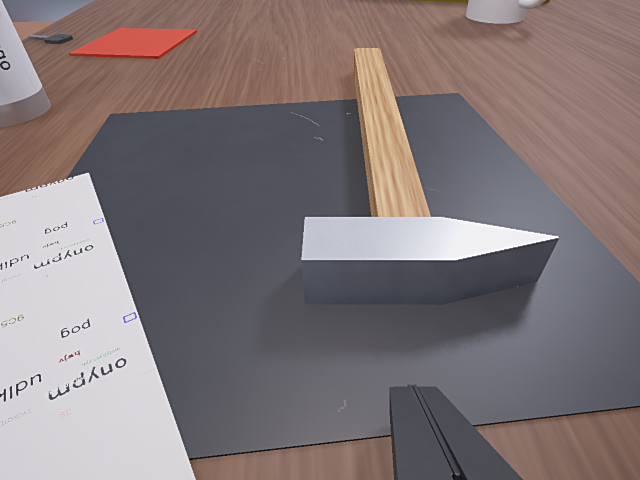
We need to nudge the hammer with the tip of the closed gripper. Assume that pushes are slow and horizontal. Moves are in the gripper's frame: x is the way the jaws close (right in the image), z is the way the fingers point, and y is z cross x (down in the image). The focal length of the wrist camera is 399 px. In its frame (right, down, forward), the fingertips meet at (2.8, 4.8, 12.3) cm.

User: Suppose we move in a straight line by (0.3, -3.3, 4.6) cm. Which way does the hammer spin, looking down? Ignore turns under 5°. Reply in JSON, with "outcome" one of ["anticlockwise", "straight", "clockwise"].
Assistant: {"outcome": "straight"}

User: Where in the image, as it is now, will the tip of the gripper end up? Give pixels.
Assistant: (397, 266)

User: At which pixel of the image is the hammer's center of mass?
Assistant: (396, 229)

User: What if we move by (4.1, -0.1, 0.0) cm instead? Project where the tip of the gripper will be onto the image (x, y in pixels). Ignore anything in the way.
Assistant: (547, 391)

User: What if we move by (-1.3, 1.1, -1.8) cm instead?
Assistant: (376, 469)
